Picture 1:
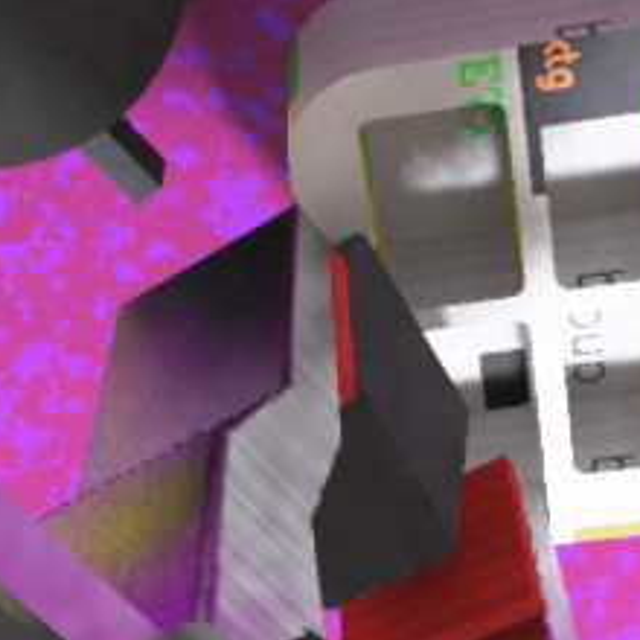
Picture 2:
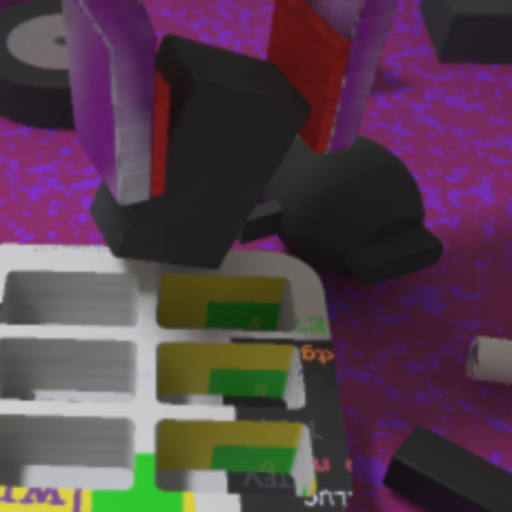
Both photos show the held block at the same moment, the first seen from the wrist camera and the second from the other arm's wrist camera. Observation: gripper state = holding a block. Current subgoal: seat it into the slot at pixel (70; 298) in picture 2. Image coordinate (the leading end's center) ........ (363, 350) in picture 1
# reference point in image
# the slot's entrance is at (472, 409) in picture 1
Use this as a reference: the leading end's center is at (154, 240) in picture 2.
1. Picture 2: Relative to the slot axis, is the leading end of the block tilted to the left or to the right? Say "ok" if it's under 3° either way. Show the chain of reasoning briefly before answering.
Leading end at (154, 240)
30 mm back along its center line: (225, 101)
If it were straight, that would be at (161, 94)
The difference has a component of 65.2 px to the right
At about 5.69 px/mm, that's 65.2 / 5.69 = 11.5 mm
Its tail end leans asin(11.5 / 30) = 23° that way, so its leading end points to the left
Answer: Left
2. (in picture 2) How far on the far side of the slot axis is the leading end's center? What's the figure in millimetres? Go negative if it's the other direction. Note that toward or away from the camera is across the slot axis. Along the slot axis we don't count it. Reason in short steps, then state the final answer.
Picture 2: leading end at (154, 240), slot at (70, 298)
Picture 1: leading end at (363, 350), slot at (472, 409)
Let g be the gap along the axis, d the offset away from picture 2's camera, and s the offset to the right in picture 2
s ≈ 16.7 mm
In picture 2 it looks 10.6 mm out along the axis: 0.77 g + 0.64 d - 0.04 s = 10.6
In picture 1 it looks -11.7 mm across the axis (right is positive): -1.0 d - 0.03 s = -11.7
Solving: g = 5.3 mm, d = 11.2 mm
Answer: 11.2
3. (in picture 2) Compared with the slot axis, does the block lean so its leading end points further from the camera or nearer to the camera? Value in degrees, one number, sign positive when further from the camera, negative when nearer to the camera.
-4
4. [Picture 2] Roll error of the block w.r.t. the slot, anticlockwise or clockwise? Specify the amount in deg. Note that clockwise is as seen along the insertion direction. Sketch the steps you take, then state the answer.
Across its leading end, its midline runs from (101, 233) to (203, 247)
Matched to the slot, that would run from (97, 218) to (209, 262)
So it's rolled about 23° anticlockwise
Answer: Anticlockwise, 23°
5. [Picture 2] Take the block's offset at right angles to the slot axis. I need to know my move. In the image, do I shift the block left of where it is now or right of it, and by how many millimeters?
Left of it, 16.7 mm
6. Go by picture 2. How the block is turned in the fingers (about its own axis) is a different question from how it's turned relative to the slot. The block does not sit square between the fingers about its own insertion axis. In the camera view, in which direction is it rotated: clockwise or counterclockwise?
Clockwise
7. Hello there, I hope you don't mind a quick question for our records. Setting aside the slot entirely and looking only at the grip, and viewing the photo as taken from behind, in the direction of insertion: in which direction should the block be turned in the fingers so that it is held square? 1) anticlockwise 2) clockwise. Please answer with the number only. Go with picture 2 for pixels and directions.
1
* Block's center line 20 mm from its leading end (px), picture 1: (342, 411)
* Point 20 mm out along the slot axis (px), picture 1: (489, 528)
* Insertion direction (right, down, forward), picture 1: [0.05, -0.56, 0.83]
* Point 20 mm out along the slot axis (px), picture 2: (66, 210)
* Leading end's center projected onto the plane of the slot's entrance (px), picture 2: (153, 262)
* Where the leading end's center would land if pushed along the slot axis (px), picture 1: (361, 322)
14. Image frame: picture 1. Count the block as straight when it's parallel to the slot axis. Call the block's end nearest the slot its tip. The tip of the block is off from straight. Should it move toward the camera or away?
toward
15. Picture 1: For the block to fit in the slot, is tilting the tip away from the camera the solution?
No
